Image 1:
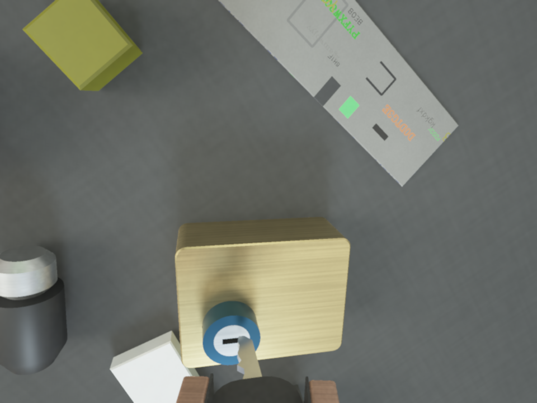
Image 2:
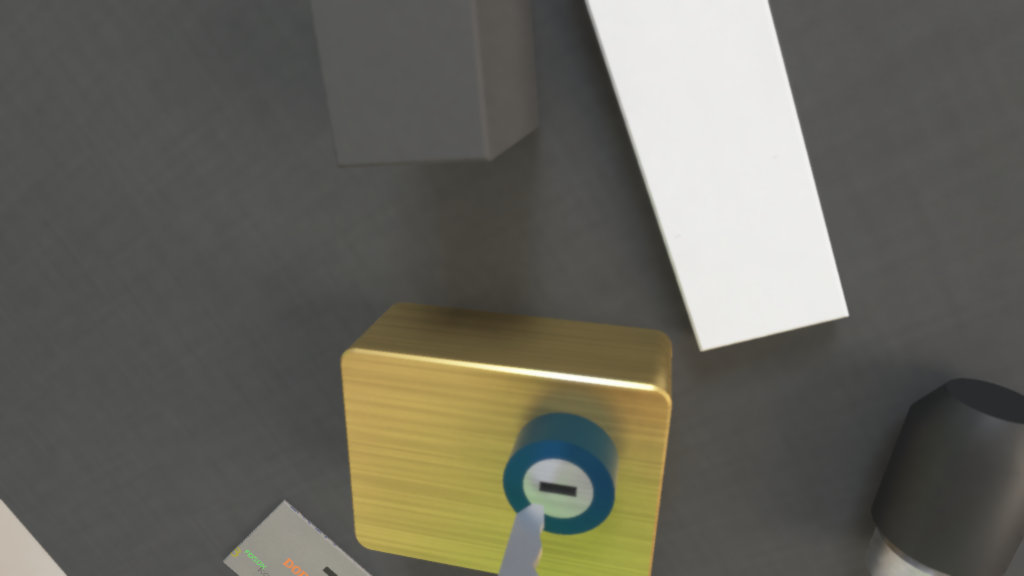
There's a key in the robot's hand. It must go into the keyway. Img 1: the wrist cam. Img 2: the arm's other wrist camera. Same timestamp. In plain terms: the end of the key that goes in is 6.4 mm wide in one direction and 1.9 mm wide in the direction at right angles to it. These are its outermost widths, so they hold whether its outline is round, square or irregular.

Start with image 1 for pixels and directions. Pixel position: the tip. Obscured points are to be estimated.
(241, 338)
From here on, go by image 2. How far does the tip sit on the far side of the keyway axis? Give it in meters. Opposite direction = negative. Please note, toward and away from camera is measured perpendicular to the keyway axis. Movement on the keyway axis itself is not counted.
+0.0031
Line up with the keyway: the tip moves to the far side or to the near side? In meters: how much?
near side, 0.0031 m
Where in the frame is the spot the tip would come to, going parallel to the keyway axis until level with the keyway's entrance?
(540, 498)
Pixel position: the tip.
(538, 508)
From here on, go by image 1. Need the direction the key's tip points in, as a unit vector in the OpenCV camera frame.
[-0.19, -0.19, 0.96]
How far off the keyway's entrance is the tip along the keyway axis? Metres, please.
0.0027 m
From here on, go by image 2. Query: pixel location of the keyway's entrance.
(557, 488)
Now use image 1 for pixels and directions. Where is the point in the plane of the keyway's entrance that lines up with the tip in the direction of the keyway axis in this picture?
(240, 333)
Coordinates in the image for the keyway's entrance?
(232, 340)
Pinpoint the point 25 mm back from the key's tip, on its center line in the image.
(253, 391)
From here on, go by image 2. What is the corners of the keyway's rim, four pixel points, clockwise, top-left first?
(539, 480), (576, 486), (576, 496), (539, 490)
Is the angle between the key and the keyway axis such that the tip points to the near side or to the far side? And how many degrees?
near side, 5°
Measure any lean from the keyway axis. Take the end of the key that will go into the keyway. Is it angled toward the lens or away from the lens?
Toward the lens
